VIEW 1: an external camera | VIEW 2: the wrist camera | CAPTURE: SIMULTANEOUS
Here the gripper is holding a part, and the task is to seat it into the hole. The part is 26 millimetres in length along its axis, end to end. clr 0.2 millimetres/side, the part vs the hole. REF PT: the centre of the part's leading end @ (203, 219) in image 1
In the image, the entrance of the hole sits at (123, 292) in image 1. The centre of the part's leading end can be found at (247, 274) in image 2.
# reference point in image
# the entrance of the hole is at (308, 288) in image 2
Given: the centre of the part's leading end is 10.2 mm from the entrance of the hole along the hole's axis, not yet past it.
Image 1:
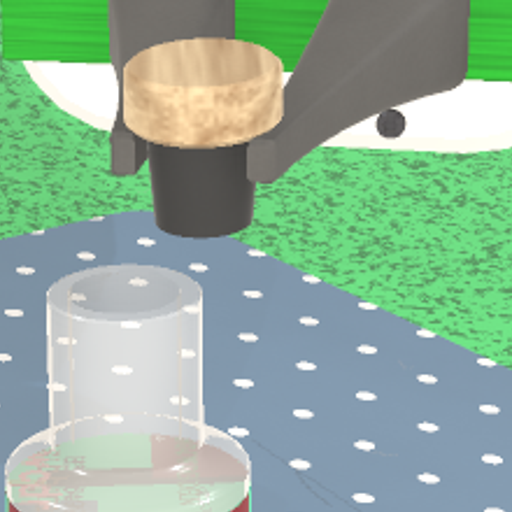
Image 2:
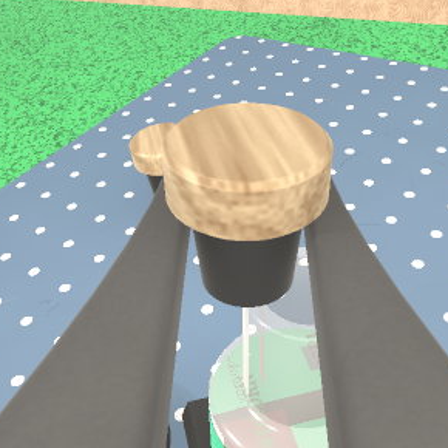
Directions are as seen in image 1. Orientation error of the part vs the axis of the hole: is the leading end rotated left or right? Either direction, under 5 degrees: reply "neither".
neither

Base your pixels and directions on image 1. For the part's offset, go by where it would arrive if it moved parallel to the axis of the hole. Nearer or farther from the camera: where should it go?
nearer

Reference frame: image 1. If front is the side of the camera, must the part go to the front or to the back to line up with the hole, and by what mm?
To the front, 3.8 mm.
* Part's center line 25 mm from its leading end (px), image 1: (202, 65)
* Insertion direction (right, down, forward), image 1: [0.07, 0.88, 0.47]
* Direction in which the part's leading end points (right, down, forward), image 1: [0.08, 0.87, 0.48]
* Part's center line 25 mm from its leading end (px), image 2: (246, 141)
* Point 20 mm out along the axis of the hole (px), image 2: (315, 201)
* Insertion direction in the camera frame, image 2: [0.00, 0.80, 0.59]
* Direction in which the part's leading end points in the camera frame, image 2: [0.00, 0.82, 0.58]
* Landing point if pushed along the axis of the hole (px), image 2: (247, 316)
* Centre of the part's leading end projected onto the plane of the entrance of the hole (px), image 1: (204, 280)
